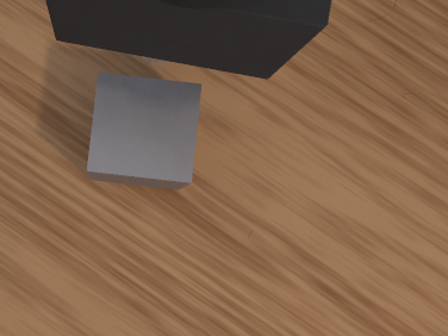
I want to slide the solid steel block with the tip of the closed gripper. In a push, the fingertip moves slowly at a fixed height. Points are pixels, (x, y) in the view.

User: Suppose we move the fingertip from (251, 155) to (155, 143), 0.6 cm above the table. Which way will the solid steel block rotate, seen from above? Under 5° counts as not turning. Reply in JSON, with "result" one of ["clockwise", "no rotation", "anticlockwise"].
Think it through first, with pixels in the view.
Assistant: In the view, it goes mostly left.
The center of mass is at (141, 135). Projected to the push's height, it's at (139, 140).
The push's line passes through the center of mass.
Pushing left, through the center of mass, slides it with almost no turn.
Answer: {"result": "no rotation"}
